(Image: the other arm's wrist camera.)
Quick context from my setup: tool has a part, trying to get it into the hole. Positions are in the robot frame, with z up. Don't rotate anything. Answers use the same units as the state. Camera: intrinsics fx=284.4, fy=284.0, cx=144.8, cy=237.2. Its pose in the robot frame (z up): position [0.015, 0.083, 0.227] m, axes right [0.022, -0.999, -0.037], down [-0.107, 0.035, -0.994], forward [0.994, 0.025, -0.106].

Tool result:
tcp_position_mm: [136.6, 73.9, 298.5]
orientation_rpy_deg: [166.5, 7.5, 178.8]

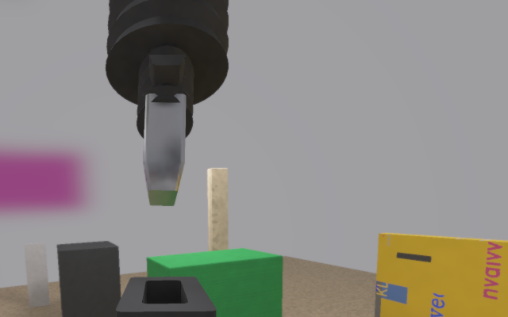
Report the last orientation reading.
[166.5, 7.5, 178.8]
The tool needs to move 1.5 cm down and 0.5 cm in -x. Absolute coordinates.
[131.6, 73.9, 283.5]
